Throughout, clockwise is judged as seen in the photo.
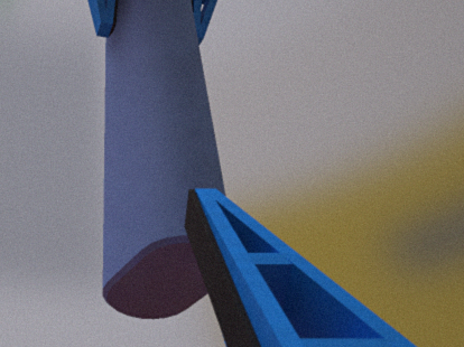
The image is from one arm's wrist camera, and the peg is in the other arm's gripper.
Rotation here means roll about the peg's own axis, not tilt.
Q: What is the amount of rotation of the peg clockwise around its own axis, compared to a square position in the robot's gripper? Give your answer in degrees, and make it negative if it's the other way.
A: +17.2
